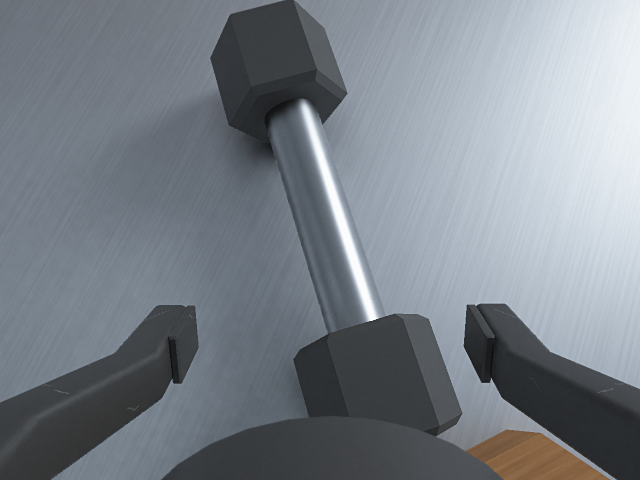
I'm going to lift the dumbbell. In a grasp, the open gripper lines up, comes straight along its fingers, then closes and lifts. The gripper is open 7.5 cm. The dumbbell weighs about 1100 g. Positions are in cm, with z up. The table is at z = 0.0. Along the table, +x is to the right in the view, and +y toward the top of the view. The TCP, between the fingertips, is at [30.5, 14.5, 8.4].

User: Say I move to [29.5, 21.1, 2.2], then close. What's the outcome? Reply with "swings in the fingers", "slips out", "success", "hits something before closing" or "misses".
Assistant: swings in the fingers

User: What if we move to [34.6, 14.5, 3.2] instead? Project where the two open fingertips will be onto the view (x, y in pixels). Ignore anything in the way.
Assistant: [341, 347] and [544, 346]

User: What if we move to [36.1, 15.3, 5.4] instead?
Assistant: [384, 313] and [608, 312]
